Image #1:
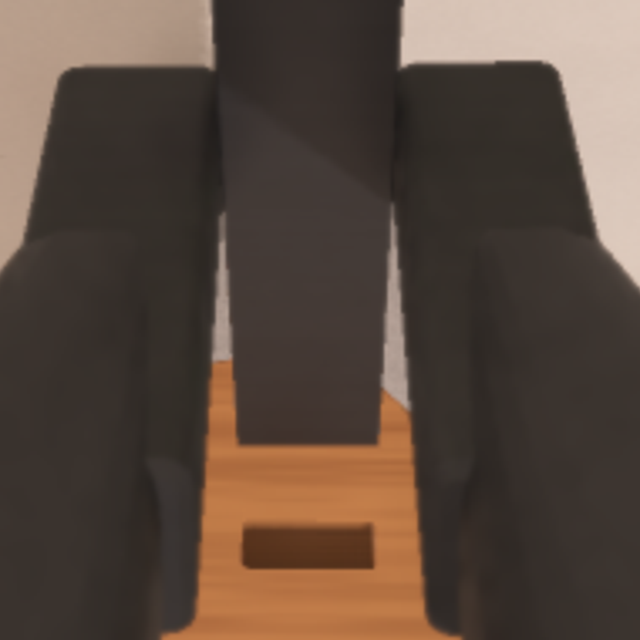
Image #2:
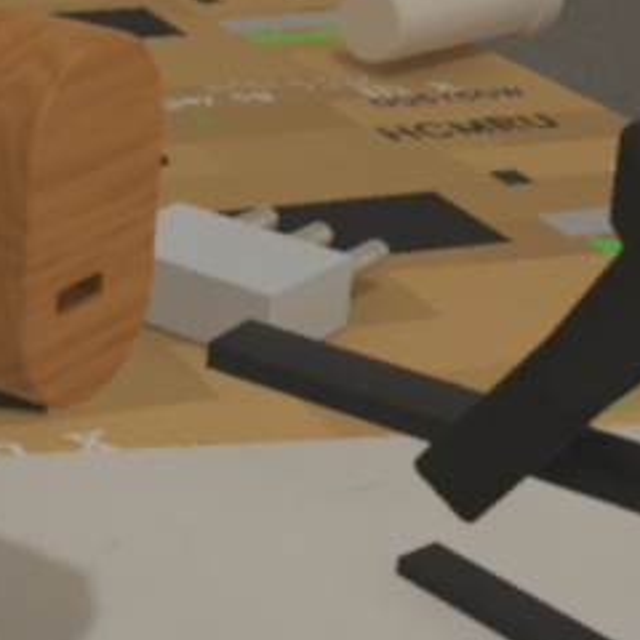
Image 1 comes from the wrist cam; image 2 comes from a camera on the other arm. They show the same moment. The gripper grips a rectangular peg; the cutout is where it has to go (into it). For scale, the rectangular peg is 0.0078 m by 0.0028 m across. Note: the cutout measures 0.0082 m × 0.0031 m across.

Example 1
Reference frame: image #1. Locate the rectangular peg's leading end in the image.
(307, 423)
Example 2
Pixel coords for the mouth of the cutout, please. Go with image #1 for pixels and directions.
(308, 544)
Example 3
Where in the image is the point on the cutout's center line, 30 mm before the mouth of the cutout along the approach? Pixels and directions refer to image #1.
(307, 321)
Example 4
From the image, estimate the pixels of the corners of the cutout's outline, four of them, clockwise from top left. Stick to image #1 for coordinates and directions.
(241, 520), (375, 521), (376, 569), (241, 568)
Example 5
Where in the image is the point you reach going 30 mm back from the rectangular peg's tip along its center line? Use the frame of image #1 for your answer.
(307, 141)
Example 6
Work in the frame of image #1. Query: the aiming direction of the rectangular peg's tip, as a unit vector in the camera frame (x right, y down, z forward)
[0.08, 0.50, 0.86]
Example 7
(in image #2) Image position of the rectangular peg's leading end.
(228, 342)
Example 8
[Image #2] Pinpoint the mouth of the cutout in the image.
(79, 294)
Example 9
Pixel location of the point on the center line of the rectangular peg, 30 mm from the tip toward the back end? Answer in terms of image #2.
(521, 438)
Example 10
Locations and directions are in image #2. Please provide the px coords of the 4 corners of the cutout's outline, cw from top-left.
(56, 292), (103, 269), (101, 297), (55, 320)
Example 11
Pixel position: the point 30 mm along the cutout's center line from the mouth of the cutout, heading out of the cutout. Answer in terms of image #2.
(342, 379)
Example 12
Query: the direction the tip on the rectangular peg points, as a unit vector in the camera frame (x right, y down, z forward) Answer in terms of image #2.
[-0.76, -0.25, 0.60]
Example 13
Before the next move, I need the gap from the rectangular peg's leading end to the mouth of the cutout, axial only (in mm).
17.6 mm
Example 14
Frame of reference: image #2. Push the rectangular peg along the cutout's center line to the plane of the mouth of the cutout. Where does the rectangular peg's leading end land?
(79, 294)
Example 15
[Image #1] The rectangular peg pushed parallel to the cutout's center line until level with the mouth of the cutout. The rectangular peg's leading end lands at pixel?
(308, 545)
